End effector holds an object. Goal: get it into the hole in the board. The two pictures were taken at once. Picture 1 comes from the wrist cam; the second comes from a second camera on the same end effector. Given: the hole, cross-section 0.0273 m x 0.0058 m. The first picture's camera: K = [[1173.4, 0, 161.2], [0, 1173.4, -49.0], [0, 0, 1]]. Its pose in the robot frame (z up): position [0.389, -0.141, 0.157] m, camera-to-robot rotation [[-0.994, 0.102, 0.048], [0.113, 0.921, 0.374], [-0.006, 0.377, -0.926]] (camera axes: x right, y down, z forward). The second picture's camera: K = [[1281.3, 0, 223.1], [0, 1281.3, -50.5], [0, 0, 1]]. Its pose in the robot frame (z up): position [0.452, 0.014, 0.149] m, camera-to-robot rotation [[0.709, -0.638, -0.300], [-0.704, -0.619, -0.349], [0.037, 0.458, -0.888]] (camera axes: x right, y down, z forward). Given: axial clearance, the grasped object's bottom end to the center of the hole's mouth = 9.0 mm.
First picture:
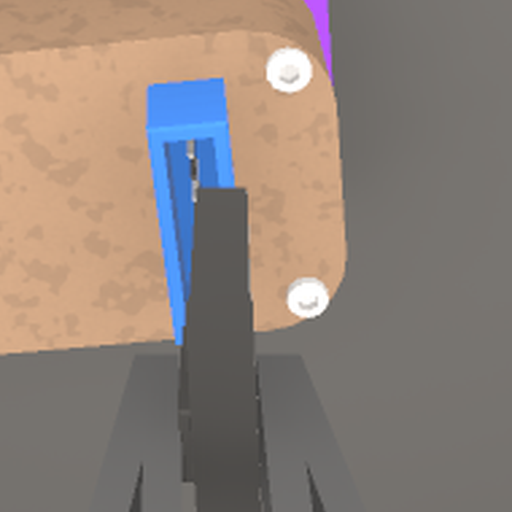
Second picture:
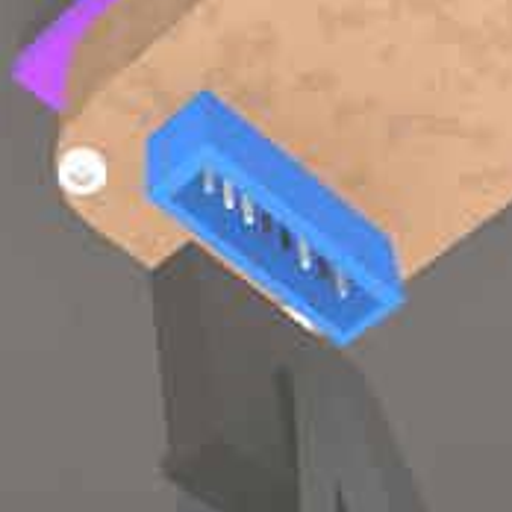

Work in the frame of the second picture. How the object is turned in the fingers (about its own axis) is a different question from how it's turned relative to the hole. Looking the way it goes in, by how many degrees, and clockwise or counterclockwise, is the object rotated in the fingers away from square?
It's rotated 3° counterclockwise away from square.
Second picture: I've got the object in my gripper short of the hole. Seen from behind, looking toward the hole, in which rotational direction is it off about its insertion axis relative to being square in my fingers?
Counter-clockwise
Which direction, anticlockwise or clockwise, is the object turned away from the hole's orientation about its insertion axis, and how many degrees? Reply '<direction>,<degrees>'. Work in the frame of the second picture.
clockwise,3
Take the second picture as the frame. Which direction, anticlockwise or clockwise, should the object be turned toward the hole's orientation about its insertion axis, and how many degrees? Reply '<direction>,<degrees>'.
anticlockwise,3
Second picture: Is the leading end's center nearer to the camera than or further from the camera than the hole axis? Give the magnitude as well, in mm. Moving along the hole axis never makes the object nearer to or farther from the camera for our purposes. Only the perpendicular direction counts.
0.8 mm further
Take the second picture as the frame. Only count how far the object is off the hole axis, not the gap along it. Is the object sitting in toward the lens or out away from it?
out
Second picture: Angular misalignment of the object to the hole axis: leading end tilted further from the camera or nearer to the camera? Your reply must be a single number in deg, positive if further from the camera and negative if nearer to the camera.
-2
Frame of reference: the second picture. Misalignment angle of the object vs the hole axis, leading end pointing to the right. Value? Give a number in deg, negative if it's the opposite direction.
-5
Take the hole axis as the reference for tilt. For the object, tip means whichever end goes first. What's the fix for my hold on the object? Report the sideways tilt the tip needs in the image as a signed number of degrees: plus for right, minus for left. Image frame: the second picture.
5°
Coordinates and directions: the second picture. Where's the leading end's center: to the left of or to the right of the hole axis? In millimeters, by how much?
2.7 mm left
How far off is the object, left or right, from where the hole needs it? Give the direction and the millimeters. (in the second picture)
2.7 mm left
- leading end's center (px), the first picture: [226, 295]
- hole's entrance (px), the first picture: [200, 239]
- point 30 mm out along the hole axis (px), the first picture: [208, 433]
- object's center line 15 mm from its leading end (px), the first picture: [225, 383]
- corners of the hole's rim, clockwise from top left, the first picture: [162, 142], [213, 137], [235, 330], [188, 334]
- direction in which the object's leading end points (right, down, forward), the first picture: [0.06, -0.30, 0.95]
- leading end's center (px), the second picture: [260, 321]
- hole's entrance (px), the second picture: [279, 252]
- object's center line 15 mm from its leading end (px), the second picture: [285, 442]
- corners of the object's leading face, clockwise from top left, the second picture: [149, 269], [190, 236], [362, 368], [323, 397]
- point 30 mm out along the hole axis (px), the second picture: [305, 485]
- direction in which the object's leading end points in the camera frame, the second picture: [-0.13, -0.48, 0.87]
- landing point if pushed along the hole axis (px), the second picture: [255, 260]
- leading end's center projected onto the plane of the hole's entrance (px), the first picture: [222, 245]
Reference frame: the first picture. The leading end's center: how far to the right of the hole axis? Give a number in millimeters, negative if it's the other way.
2.6
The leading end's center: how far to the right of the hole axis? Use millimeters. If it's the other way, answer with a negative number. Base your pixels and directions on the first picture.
2.6
